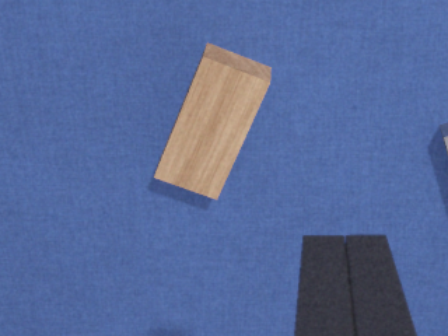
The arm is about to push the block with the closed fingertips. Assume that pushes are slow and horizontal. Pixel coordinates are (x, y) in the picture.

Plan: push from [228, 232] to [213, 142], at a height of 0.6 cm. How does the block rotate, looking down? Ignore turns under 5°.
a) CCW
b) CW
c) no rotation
c
